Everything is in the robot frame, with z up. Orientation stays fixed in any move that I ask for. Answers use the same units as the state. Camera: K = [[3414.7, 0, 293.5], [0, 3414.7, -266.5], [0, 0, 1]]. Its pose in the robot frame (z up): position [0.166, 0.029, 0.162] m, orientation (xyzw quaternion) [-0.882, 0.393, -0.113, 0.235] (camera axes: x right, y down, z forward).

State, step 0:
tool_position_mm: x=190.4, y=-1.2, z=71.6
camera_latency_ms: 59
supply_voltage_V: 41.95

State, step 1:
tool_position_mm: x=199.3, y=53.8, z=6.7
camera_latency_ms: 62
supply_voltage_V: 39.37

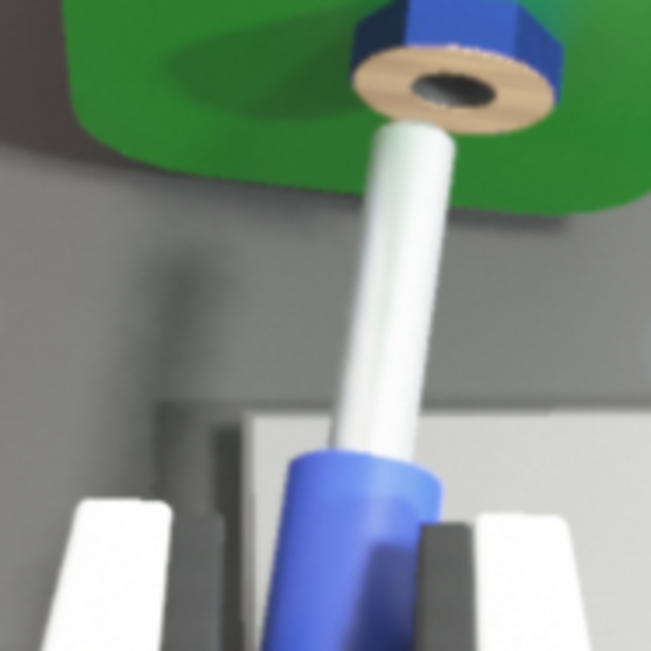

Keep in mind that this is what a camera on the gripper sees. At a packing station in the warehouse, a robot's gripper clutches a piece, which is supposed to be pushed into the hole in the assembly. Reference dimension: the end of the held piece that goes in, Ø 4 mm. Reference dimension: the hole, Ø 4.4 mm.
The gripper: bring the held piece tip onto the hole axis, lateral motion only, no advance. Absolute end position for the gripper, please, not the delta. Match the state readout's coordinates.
x=200.3, y=52.4, z=5.9
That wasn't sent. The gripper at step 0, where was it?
x=190.4, y=-1.2, z=71.6
